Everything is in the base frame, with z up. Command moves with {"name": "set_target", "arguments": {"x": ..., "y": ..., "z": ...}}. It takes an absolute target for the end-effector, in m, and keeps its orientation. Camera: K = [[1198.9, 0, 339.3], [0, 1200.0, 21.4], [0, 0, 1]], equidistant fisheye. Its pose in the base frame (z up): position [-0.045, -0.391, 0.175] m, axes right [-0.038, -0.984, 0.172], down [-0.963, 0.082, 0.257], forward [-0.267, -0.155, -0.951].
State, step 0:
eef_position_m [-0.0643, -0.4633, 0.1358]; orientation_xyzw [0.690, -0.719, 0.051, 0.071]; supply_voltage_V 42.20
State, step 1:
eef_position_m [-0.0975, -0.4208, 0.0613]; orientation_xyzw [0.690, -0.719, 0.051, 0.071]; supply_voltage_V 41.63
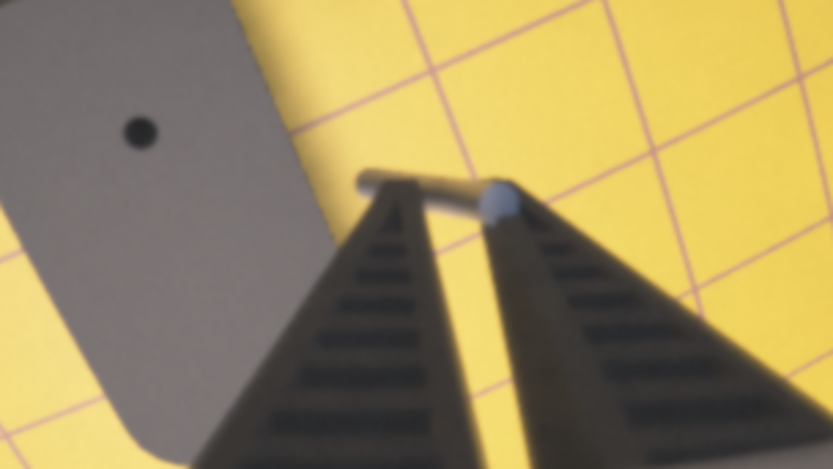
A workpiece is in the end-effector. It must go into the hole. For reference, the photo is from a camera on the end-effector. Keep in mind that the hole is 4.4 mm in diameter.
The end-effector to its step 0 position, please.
{"name": "set_target", "arguments": {"x": -0.0643, "y": -0.4633, "z": 0.1358}}

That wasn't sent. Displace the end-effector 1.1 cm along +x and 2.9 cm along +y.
{"name": "set_target", "arguments": {"x": -0.0865, "y": -0.3918, "z": 0.0613}}

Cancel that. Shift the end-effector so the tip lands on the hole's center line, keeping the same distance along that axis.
{"name": "set_target", "arguments": {"x": -0.0968, "y": -0.3929, "z": 0.0613}}
